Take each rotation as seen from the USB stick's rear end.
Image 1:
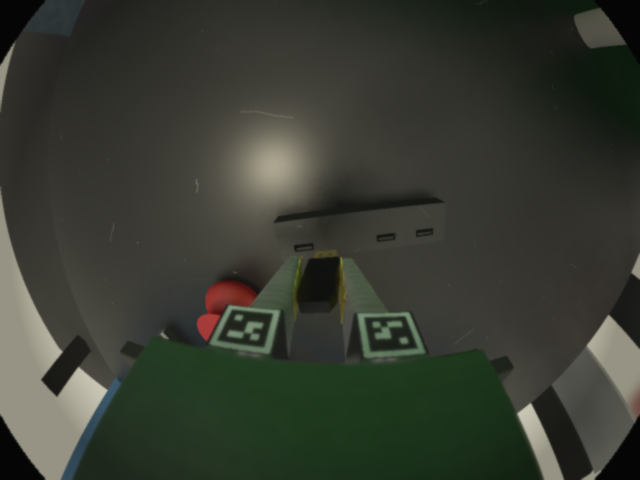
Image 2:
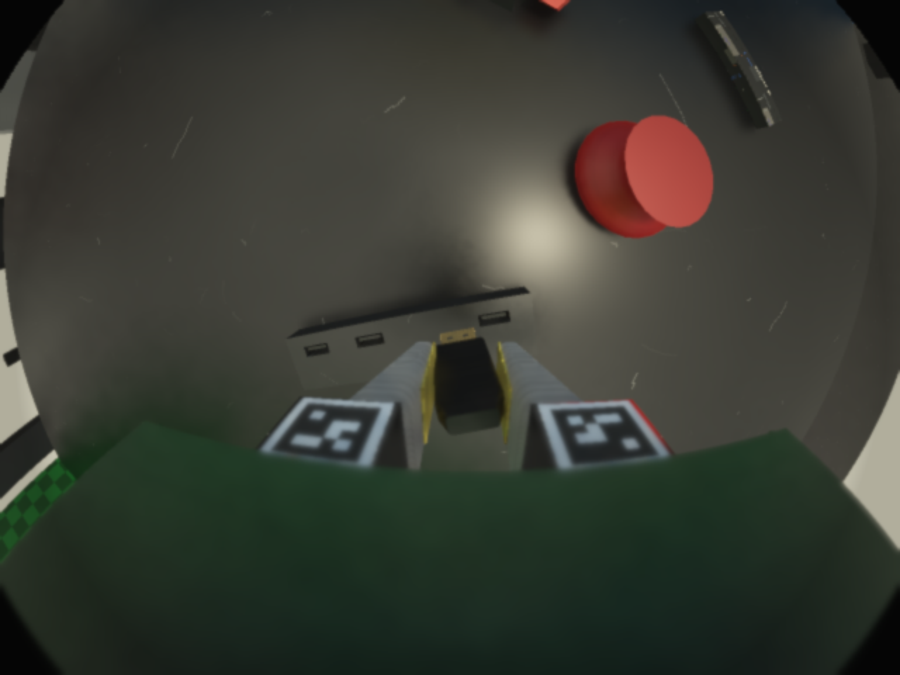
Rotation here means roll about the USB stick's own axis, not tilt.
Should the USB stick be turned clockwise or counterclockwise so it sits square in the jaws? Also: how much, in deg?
Clockwise, 9°
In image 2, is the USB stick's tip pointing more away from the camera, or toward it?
Away
